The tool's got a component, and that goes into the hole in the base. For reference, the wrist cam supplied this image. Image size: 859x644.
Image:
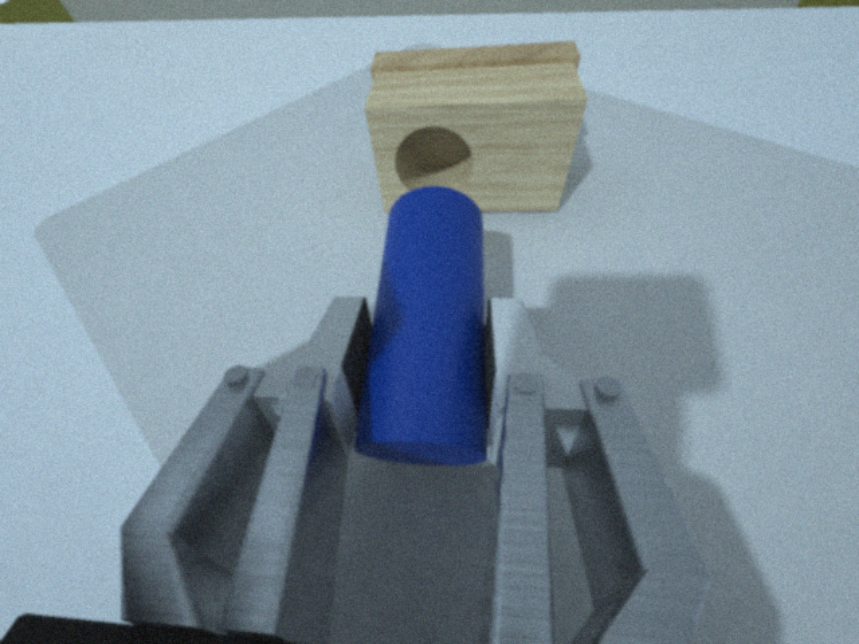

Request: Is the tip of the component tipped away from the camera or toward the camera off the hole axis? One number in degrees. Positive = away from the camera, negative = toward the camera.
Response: -5.4
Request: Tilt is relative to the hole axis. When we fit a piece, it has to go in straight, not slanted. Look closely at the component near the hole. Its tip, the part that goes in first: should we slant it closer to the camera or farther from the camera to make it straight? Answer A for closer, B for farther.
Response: B
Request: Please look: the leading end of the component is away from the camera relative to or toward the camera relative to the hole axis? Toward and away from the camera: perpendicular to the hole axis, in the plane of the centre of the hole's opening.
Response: toward
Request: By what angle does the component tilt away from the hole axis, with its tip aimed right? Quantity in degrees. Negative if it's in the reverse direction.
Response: -0.7
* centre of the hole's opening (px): [433, 165]
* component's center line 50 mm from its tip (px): [426, 359]
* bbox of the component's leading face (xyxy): [388, 186, 482, 254]
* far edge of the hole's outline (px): [431, 198]
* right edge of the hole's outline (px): [472, 169]
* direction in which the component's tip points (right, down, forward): [0.06, -0.87, 0.49]
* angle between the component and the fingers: 18.3°
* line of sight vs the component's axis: 45.9°
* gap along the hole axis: 42 mm
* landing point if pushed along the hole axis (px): [440, 154]
